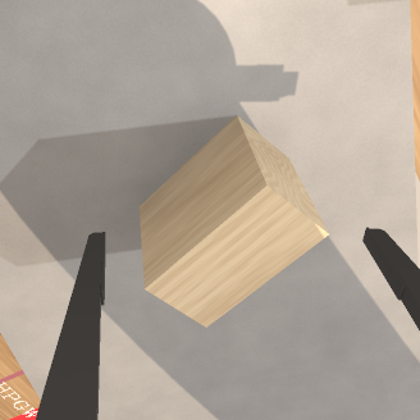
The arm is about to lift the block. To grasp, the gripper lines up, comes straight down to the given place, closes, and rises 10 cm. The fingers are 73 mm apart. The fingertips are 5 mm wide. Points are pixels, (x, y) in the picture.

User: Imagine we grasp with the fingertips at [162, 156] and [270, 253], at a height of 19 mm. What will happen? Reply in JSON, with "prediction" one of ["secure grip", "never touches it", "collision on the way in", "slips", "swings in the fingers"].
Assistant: {"prediction": "secure grip"}
